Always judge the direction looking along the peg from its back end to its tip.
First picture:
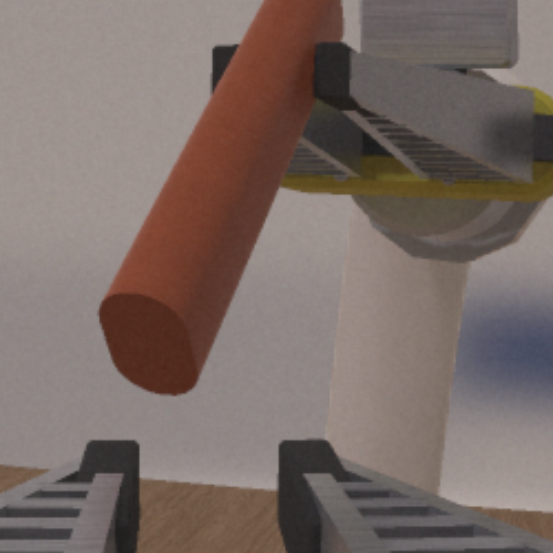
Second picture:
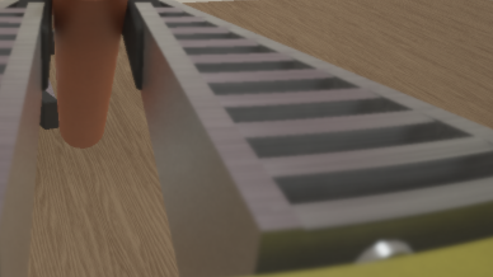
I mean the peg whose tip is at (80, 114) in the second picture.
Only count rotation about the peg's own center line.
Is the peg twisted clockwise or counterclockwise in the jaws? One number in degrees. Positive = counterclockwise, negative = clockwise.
5

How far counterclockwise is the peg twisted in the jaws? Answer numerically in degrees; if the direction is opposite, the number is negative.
5
